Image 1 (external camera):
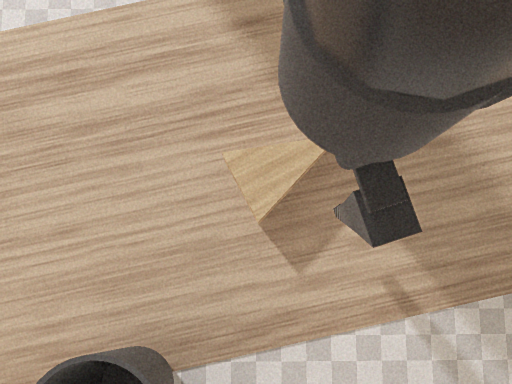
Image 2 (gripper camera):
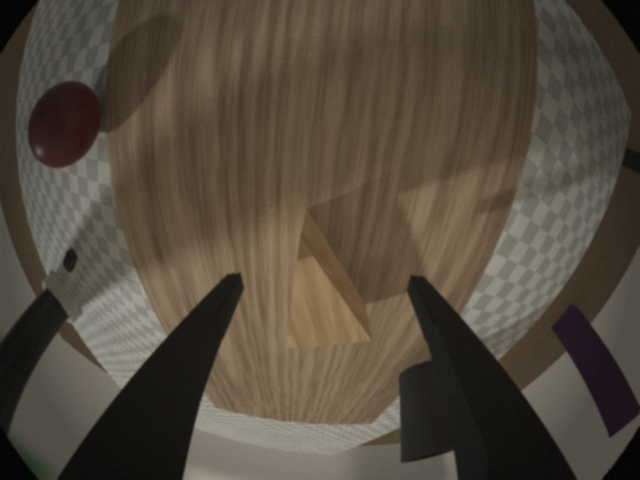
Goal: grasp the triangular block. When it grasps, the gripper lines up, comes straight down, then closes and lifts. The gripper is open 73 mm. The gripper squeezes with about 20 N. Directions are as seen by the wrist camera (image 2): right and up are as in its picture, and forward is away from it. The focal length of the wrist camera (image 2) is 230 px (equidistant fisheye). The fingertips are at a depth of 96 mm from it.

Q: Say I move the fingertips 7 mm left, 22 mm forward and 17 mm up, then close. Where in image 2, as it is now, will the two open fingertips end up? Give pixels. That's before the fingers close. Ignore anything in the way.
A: (243, 241) and (381, 243)

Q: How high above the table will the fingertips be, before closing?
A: 13 mm

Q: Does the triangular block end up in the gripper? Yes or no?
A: Yes

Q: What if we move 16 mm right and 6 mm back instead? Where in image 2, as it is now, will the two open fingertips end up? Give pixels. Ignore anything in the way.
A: (275, 283) and (445, 282)

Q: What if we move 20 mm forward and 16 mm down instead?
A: (256, 302) and (393, 304)

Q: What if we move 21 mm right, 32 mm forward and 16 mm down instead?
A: (297, 298) and (419, 296)

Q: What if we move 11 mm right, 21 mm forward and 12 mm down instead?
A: (276, 295) and (411, 295)
